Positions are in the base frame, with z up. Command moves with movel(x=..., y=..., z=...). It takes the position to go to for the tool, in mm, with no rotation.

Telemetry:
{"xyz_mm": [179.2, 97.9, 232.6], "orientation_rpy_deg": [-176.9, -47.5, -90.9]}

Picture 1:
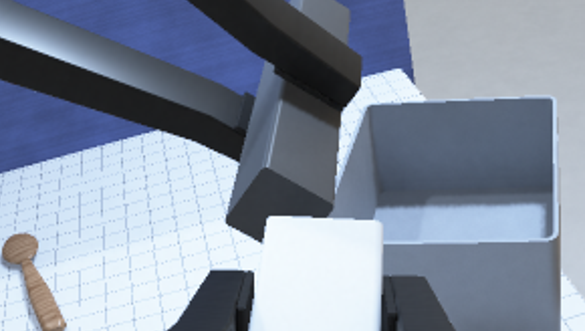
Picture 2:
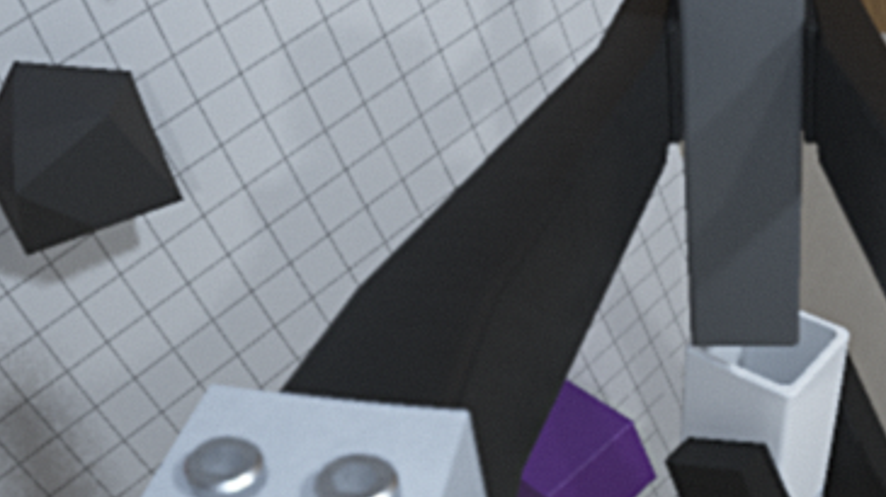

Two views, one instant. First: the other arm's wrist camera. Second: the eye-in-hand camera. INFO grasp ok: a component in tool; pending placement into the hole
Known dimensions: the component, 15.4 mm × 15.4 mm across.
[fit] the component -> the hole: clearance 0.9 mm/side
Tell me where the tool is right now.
[179.2, 97.9, 232.6]
